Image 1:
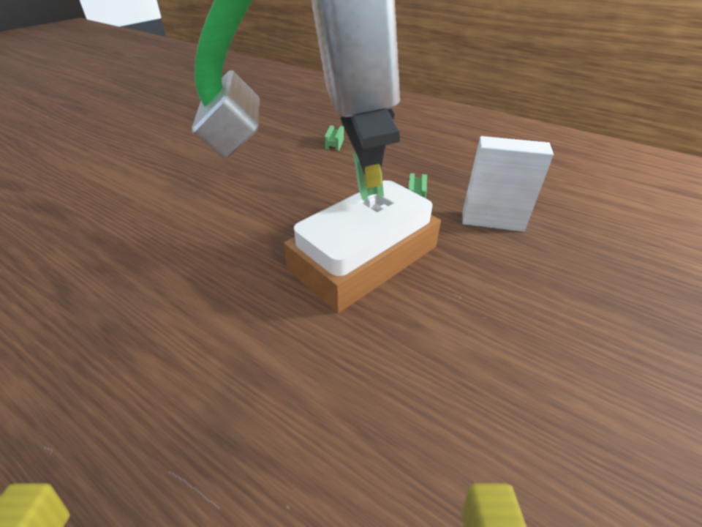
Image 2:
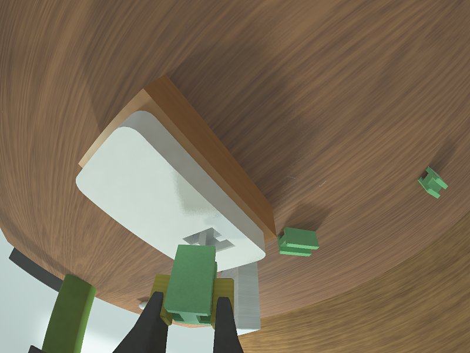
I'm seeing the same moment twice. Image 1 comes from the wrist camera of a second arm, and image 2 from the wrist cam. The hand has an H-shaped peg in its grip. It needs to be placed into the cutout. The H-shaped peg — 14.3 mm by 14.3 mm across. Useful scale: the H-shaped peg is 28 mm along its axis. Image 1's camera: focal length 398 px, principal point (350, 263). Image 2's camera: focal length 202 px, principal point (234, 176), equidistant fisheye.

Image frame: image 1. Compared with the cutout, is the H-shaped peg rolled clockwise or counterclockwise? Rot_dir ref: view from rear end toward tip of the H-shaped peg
Clockwise
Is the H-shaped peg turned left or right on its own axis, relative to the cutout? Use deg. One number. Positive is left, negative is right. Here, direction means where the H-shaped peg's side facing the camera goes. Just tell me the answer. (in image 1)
+34
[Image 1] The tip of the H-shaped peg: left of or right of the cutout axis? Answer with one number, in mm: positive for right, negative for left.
-4
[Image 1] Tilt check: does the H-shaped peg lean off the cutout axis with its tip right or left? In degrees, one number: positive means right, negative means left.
+8
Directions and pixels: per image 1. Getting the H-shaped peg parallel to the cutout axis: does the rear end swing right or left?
Right
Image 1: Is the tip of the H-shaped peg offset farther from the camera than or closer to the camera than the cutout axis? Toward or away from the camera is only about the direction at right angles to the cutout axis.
Closer
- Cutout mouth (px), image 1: (377, 202)
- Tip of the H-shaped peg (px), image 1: (371, 193)
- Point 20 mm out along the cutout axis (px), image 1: (378, 175)
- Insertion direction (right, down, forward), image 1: [-0.01, 0.74, 0.67]
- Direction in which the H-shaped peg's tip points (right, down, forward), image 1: [0.14, 0.72, 0.68]
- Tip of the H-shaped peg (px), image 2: (199, 254)
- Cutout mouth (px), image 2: (208, 242)
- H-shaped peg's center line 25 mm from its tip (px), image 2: (190, 311)
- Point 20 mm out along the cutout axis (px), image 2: (205, 284)
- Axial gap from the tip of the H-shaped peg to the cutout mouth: 9 mm
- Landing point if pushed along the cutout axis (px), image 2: (201, 236)
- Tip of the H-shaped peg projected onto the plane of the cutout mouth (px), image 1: (370, 205)
